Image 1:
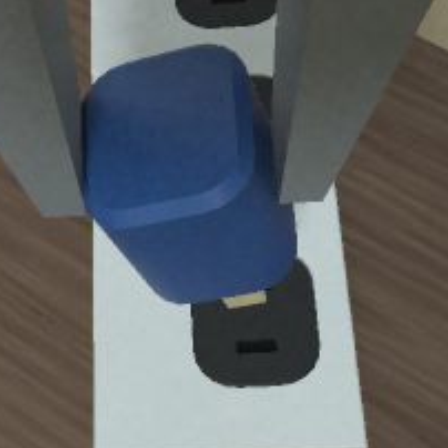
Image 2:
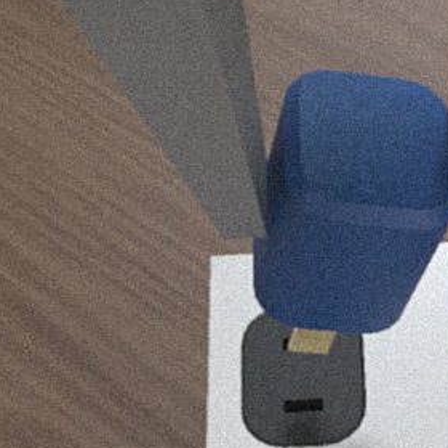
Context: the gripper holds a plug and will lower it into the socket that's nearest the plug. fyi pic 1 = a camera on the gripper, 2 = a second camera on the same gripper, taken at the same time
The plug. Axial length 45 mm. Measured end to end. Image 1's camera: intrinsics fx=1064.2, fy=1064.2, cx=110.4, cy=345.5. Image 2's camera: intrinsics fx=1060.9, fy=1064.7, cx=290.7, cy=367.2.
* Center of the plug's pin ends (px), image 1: (244,267)
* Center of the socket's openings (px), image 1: (253,315)
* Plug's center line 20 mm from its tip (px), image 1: (212,214)
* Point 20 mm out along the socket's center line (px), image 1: (257,262)
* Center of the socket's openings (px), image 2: (302,373)
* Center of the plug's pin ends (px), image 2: (306,316)
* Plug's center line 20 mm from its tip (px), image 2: (333,248)
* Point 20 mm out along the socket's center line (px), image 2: (293,323)
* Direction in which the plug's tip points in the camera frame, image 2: [-0.19, 0.47, 0.86]
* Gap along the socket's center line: 20.3 mm
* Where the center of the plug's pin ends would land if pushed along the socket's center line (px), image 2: (314,367)
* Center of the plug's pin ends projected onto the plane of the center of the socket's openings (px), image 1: (241,321)
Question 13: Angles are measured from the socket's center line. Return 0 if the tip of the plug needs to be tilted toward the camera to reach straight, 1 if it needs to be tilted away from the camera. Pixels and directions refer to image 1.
0
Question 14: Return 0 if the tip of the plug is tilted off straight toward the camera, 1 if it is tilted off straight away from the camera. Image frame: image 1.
1
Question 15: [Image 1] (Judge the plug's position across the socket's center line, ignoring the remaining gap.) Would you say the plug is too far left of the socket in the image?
Yes
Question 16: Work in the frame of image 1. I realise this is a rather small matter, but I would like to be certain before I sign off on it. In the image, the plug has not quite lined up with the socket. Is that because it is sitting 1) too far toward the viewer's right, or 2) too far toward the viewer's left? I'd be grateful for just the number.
2
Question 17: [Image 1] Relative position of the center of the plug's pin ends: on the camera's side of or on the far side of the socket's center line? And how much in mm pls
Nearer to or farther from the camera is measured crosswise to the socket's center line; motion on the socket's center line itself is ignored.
1.3 mm to the camera's side
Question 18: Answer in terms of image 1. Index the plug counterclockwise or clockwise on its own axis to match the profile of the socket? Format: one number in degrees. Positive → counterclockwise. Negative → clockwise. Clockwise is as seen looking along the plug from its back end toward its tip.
0
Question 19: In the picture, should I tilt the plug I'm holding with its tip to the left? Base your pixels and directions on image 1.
Yes
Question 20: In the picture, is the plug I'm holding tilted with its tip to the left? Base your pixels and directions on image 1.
No
